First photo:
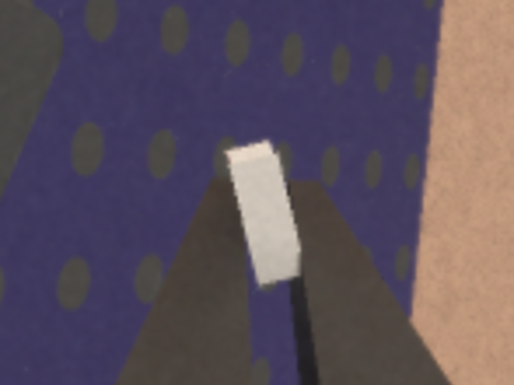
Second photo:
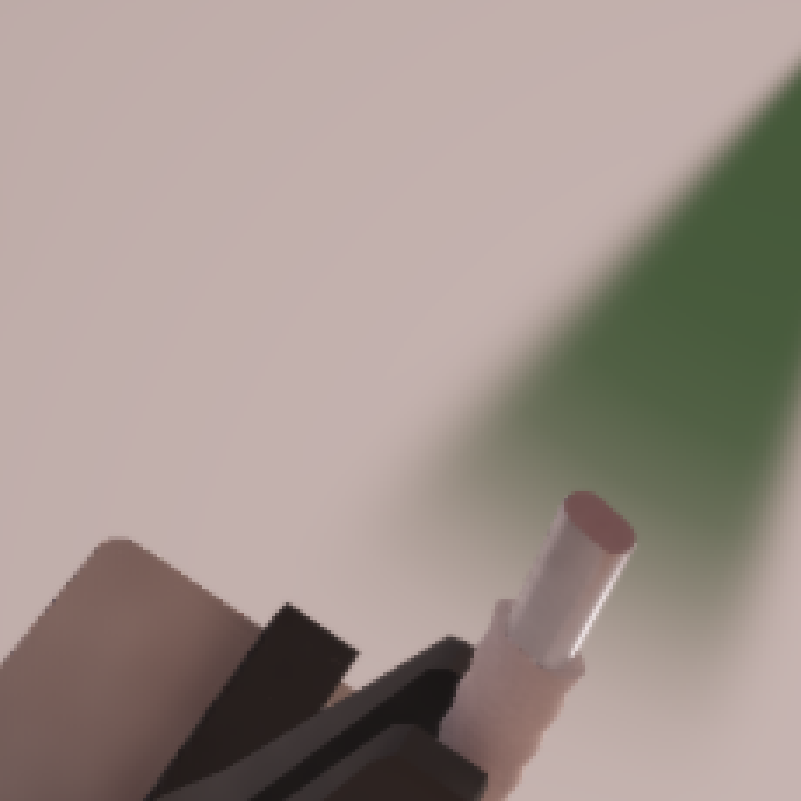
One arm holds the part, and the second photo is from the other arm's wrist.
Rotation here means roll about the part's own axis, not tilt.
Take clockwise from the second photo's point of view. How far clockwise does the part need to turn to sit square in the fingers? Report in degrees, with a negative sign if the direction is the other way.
-16
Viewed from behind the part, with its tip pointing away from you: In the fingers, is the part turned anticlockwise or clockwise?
Anticlockwise
